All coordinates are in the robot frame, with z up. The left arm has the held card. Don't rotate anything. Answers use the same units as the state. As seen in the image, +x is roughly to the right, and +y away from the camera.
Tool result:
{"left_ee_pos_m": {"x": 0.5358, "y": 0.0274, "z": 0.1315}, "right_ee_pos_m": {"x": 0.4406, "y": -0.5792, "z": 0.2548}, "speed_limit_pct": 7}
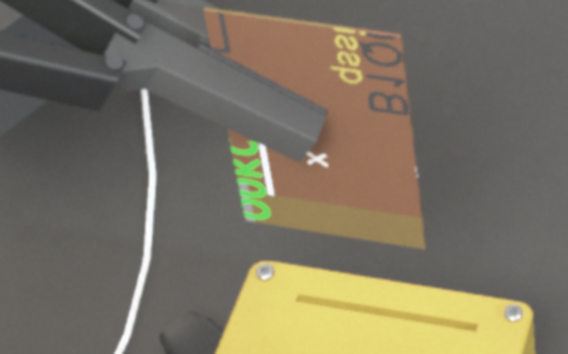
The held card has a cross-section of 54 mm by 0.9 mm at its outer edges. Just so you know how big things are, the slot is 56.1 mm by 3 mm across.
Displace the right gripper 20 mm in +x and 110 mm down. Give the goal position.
{"x": 0.4606, "y": -0.5792, "z": 0.1448}
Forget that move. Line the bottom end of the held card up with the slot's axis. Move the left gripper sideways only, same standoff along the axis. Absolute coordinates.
{"x": 0.5478, "y": 0.0248, "z": 0.1315}
